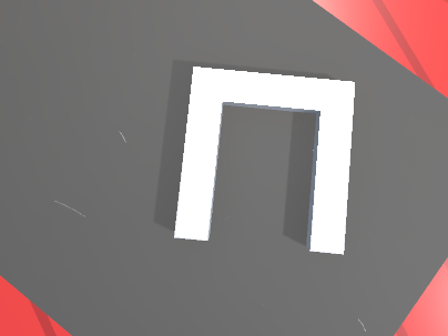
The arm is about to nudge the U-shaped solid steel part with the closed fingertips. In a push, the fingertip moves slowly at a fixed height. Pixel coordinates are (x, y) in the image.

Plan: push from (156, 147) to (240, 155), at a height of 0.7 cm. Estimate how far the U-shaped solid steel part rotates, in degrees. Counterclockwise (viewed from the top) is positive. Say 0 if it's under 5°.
11
